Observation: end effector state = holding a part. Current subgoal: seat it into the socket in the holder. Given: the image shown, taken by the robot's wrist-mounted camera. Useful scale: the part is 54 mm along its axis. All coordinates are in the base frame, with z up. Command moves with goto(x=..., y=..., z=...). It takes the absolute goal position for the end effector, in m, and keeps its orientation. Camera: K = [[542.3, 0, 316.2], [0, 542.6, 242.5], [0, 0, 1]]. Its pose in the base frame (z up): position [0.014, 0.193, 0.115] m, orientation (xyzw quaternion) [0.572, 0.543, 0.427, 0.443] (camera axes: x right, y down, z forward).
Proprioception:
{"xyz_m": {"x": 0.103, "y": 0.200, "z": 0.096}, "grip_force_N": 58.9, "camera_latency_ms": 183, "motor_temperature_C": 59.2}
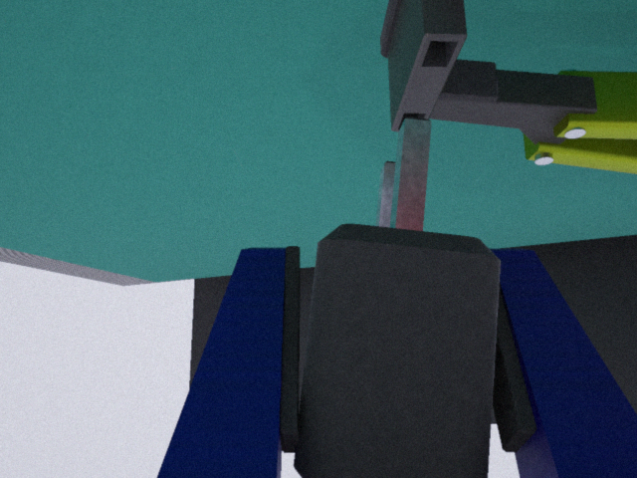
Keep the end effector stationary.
goto(x=0.103, y=0.200, z=0.096)
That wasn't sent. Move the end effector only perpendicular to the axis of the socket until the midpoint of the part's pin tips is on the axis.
goto(x=0.105, y=0.205, z=0.096)
